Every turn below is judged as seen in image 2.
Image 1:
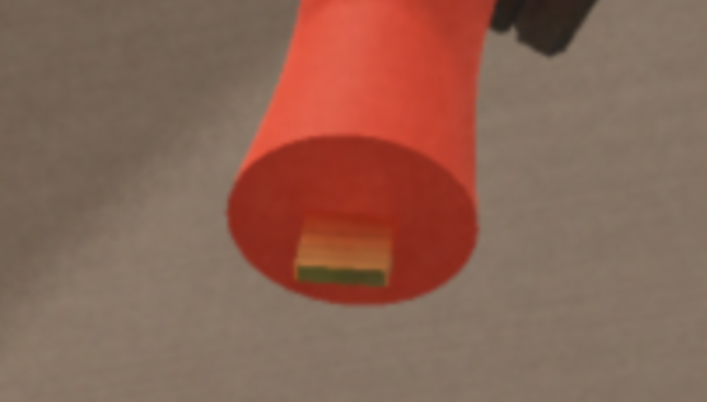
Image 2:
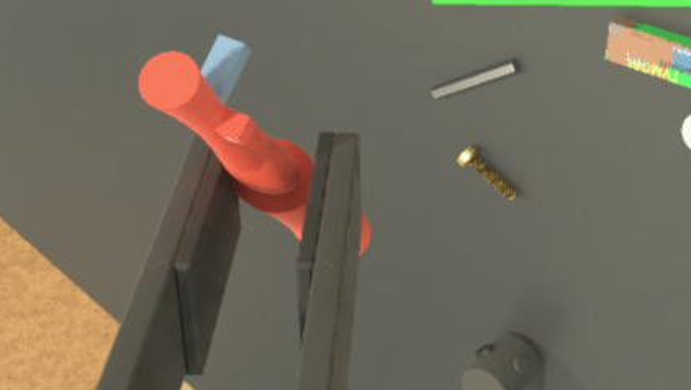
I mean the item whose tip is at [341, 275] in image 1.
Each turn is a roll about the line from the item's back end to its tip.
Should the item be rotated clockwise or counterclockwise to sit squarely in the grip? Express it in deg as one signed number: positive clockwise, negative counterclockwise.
-22.9
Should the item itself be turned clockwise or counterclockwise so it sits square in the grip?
counterclockwise
